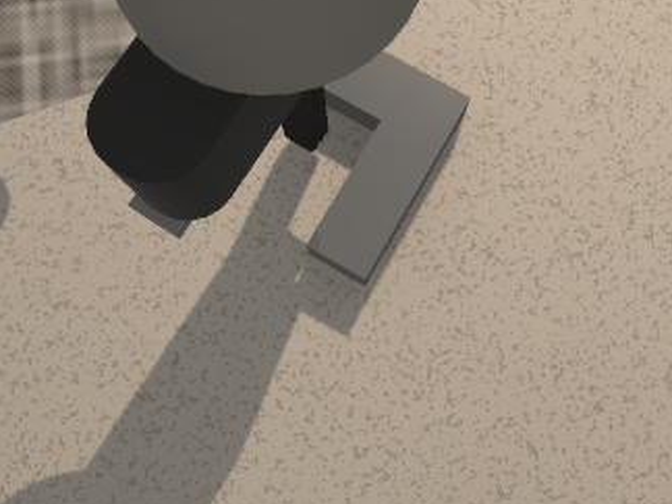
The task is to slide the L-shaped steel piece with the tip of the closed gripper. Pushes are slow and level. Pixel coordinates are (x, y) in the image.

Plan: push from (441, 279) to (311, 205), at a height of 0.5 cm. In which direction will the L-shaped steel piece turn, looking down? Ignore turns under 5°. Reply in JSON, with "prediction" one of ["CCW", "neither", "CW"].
{"prediction": "CW"}
